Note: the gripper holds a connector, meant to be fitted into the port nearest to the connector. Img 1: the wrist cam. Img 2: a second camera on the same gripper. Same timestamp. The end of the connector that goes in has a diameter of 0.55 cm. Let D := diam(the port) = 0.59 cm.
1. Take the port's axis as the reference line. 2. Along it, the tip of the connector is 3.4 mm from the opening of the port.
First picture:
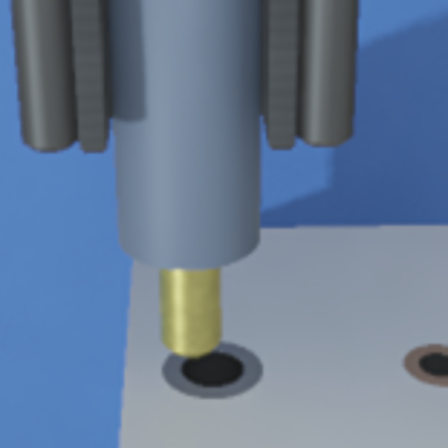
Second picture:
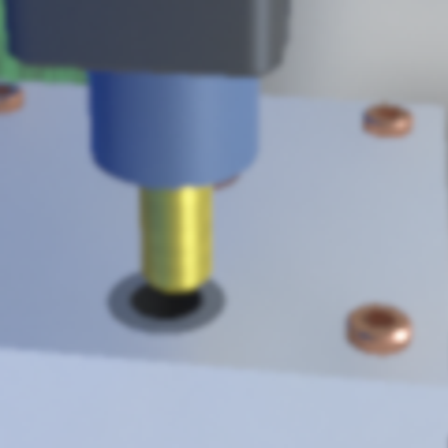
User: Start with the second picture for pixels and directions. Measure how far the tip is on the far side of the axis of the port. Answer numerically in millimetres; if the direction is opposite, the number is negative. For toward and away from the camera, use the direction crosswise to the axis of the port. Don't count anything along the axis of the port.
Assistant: -2.1

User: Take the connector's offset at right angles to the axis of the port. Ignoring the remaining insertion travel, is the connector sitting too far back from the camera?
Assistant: No.

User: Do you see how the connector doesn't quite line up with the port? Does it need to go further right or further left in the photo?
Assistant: It needs to go further left.

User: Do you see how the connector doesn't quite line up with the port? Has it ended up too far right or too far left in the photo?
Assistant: It's ended up too far right.
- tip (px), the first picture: [191, 345]
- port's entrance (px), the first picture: [212, 369]
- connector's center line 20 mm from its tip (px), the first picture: [187, 139]
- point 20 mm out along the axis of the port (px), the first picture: [211, 171]
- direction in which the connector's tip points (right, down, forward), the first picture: [0.02, 0.91, 0.41]
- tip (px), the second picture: [176, 277]
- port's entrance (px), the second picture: [166, 300]
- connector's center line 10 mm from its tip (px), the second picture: [174, 160]
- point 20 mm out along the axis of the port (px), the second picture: [162, 66]
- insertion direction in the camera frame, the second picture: [0.01, 0.91, 0.41]
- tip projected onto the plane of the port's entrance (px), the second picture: [177, 315]
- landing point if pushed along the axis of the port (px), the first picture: [191, 376]
